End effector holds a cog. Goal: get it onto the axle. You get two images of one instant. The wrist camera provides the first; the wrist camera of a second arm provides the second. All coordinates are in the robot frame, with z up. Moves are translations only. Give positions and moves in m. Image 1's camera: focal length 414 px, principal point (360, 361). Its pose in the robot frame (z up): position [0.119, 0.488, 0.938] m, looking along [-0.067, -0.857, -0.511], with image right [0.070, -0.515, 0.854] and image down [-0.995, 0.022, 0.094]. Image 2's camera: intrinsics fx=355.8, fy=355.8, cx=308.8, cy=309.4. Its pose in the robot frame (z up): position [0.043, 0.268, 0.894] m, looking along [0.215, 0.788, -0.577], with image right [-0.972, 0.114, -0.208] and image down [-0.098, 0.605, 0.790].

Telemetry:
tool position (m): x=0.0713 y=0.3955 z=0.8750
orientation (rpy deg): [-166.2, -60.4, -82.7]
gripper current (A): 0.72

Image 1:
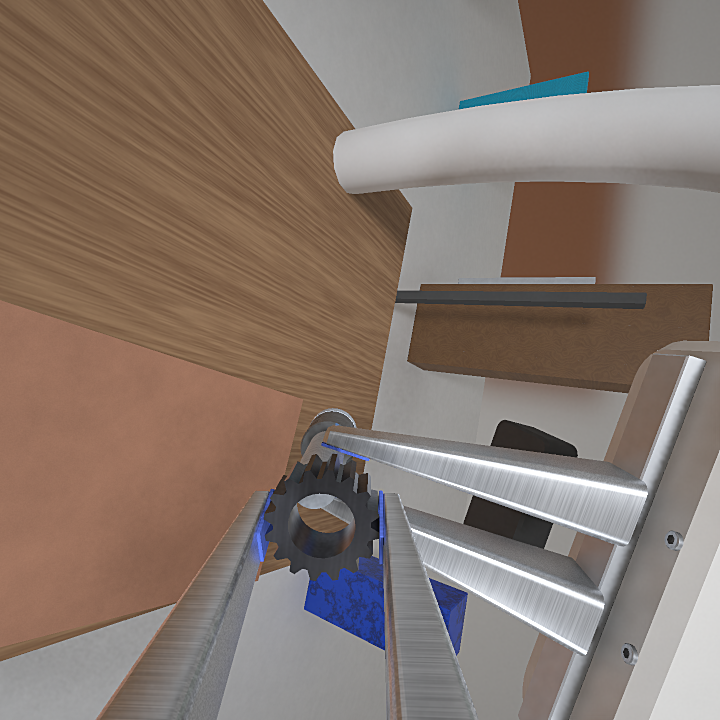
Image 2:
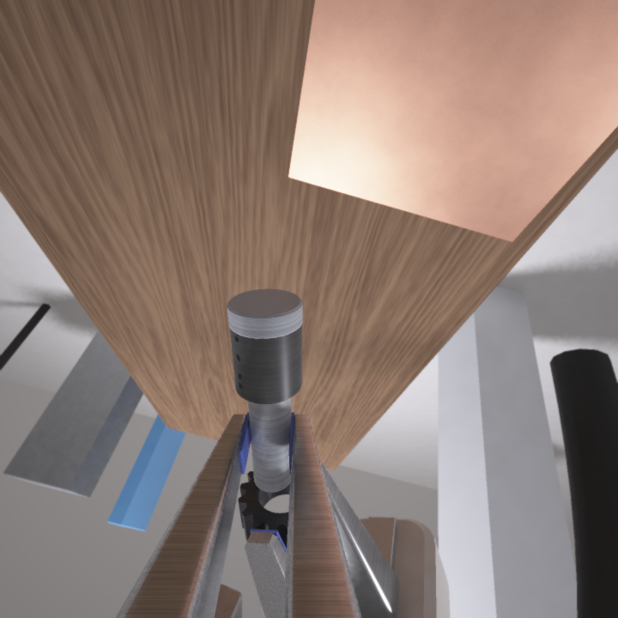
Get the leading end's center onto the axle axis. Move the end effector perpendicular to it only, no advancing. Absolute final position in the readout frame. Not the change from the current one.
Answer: x=0.0759 y=0.3975 z=0.8715
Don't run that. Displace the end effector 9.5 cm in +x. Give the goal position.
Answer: x=0.1663 y=0.3955 z=0.8750
